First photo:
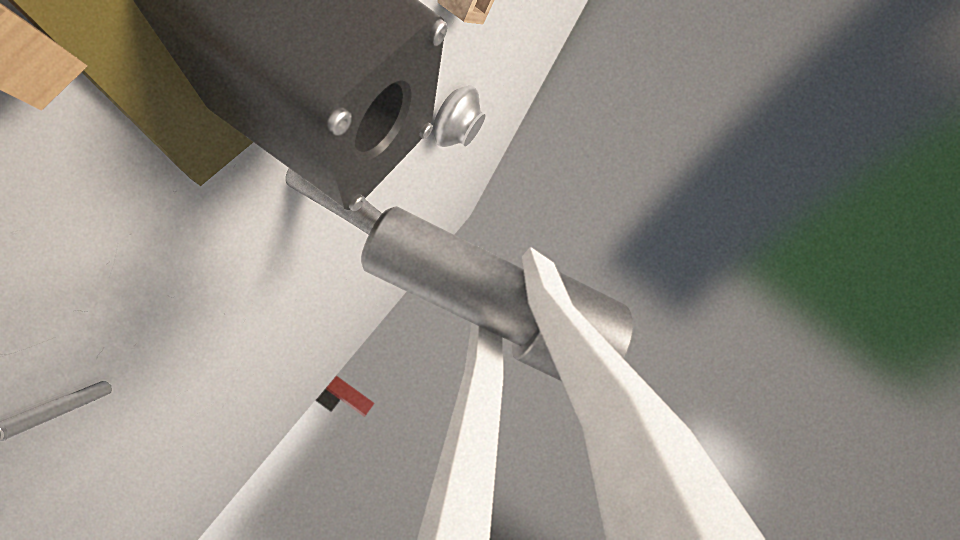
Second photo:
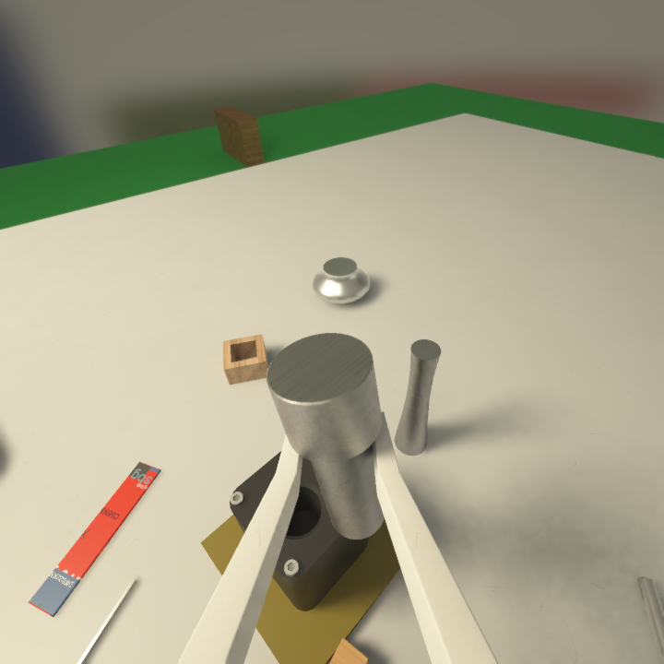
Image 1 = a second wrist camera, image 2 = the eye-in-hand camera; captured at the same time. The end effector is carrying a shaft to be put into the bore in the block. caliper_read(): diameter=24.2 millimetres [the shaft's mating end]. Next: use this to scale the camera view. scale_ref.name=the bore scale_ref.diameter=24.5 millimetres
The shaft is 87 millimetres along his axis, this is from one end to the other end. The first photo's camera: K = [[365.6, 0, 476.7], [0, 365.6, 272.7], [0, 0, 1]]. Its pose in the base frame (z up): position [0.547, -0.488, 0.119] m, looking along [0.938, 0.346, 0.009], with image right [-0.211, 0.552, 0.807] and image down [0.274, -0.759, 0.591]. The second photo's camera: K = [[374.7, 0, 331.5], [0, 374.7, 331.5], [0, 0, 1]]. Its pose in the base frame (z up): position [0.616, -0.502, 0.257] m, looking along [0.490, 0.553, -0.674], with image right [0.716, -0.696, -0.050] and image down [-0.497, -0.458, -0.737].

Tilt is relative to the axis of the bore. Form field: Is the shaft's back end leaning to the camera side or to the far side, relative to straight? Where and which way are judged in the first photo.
The back end leans 4° to the far side.
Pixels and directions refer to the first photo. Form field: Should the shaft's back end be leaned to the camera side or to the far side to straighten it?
The back end should be leaned 4° to the camera side.
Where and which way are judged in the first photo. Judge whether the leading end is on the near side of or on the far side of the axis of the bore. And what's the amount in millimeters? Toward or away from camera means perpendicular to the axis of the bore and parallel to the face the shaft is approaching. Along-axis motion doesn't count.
1.9 mm to the far side
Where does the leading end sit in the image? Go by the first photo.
(376, 236)
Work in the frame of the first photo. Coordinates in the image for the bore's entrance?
(384, 122)
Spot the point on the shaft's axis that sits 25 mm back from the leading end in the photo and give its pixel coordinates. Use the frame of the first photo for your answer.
(443, 269)
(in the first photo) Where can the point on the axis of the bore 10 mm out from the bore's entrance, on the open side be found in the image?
(409, 141)
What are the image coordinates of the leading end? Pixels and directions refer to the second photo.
(357, 513)
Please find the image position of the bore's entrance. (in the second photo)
(296, 508)
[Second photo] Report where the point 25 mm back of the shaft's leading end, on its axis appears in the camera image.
(349, 480)
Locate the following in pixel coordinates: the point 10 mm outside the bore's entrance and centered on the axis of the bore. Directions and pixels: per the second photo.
(294, 499)
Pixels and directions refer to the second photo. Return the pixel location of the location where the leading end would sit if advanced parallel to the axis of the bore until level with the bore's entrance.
(358, 529)
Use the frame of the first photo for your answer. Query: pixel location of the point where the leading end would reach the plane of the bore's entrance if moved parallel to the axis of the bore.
(331, 203)
